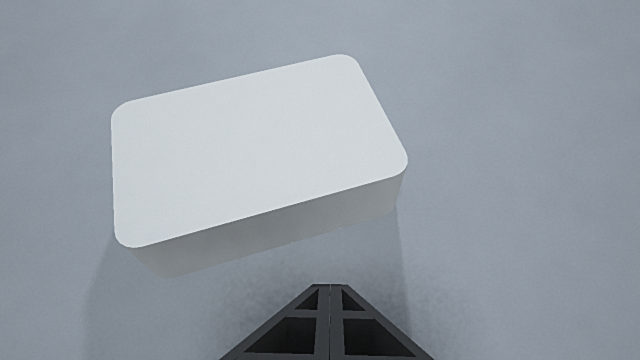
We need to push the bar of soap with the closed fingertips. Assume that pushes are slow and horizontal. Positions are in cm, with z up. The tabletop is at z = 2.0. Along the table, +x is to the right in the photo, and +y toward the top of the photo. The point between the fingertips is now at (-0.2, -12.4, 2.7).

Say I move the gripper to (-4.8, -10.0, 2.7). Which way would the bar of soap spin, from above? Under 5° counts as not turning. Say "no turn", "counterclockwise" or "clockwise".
clockwise

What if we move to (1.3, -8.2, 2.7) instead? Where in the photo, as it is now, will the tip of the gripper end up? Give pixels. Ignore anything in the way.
(375, 176)

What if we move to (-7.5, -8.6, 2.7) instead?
(98, 188)
